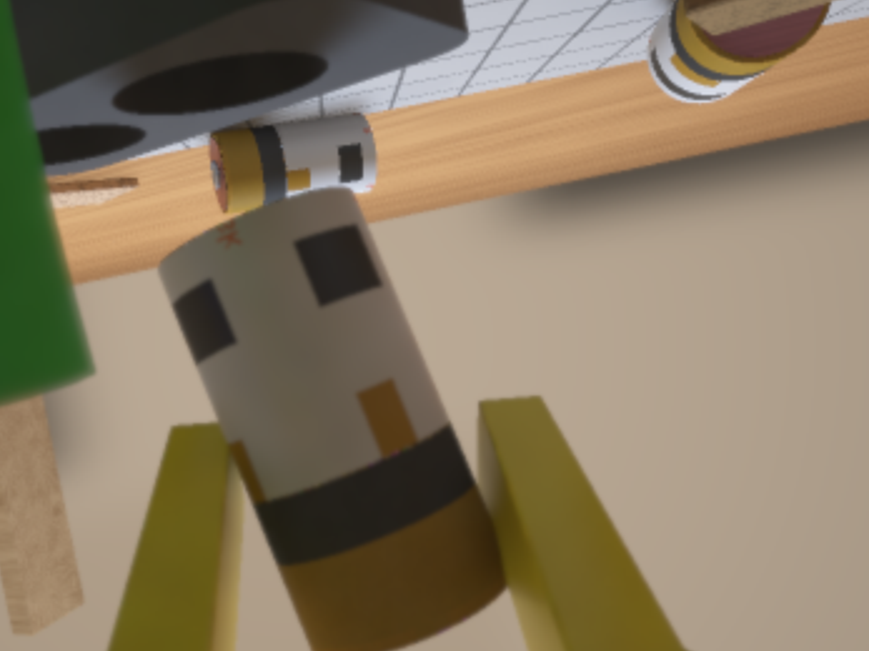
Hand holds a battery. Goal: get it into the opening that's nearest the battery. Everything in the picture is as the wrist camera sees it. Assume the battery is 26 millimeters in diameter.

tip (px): (254, 230)
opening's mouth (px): (220, 86)
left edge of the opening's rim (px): (112, 105)
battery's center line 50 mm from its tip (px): (412, 611)
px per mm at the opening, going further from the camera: 1.9
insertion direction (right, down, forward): [-0.18, -0.98, -0.07]
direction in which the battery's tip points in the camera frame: [-0.38, -0.92, 0.05]

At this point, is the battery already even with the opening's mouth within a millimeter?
no
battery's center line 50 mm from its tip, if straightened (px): (326, 619)
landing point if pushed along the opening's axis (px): (227, 82)
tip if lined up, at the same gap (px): (248, 232)

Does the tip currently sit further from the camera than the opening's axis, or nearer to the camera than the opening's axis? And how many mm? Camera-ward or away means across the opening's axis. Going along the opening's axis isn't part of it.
nearer, 2 mm

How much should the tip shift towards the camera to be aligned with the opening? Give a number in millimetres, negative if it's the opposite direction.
-2

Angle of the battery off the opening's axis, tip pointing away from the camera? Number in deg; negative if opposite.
7

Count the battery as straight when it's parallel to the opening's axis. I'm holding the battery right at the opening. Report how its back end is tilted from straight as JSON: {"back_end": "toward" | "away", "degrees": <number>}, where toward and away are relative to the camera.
{"back_end": "toward", "degrees": 7}

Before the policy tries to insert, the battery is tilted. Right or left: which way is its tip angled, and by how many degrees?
Left, 12 degrees

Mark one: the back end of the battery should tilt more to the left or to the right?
left
